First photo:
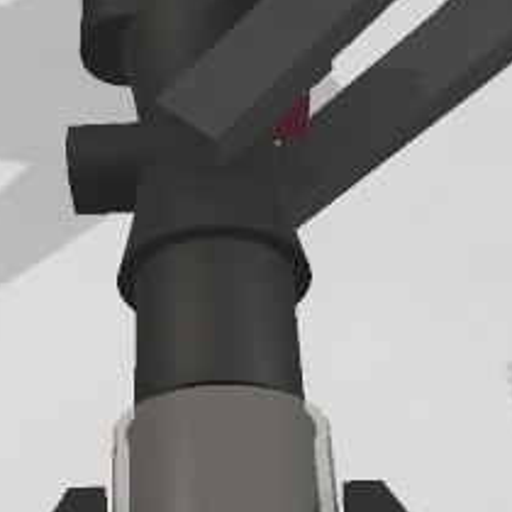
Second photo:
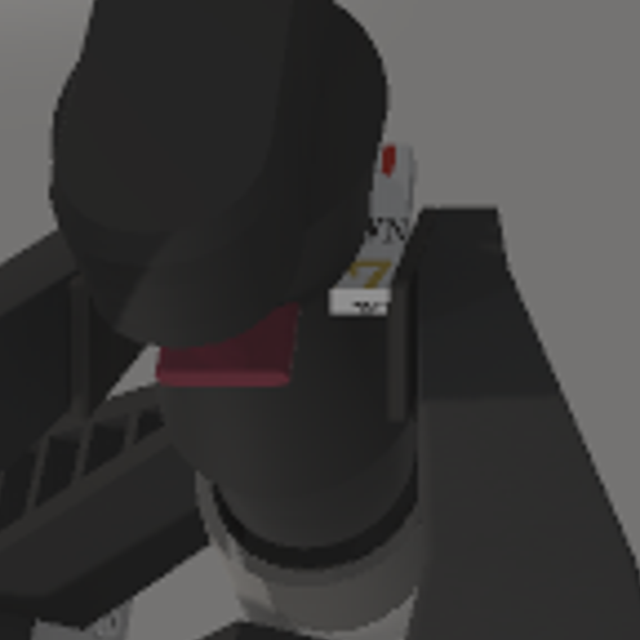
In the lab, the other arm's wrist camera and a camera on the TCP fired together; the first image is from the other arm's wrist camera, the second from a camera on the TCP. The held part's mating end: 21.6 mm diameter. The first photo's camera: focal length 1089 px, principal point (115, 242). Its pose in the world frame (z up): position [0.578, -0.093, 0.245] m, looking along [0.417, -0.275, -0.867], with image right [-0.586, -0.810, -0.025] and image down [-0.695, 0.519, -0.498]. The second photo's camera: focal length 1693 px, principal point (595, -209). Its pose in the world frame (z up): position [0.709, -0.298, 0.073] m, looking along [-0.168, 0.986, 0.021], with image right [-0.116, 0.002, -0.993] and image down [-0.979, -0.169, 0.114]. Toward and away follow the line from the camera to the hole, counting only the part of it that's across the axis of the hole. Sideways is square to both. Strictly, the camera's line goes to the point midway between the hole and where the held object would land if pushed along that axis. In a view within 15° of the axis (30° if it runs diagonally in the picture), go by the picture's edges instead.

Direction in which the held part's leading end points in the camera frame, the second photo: [0.00, 0.69, 0.72]
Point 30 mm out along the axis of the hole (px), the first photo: (211, 240)
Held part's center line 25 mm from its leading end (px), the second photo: (288, 342)
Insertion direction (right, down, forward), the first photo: [-0.01, 0.82, -0.58]
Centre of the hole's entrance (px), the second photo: (320, 457)
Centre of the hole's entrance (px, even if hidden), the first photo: (220, 435)

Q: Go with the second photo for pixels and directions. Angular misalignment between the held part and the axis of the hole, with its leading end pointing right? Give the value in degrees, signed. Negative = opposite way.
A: 0

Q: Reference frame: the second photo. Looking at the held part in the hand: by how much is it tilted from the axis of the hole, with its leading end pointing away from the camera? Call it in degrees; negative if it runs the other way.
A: 0
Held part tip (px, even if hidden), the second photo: (318, 448)
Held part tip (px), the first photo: (219, 418)
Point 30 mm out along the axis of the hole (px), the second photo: (284, 330)
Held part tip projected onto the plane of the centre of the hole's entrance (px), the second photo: (320, 457)
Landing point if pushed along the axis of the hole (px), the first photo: (220, 435)
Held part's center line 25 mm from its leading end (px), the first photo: (212, 255)
